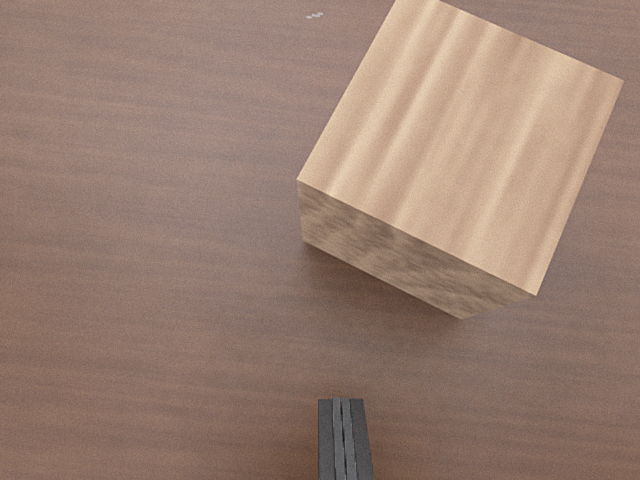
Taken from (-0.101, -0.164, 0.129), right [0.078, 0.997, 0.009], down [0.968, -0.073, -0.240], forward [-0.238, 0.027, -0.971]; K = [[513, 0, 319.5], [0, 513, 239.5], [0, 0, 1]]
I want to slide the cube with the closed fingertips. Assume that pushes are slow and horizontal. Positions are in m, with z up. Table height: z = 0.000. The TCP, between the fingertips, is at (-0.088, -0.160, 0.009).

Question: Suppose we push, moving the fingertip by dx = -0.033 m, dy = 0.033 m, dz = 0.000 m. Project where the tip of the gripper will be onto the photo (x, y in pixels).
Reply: (468, 266)

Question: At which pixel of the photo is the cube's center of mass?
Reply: (436, 173)

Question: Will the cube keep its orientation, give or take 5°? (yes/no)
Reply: no
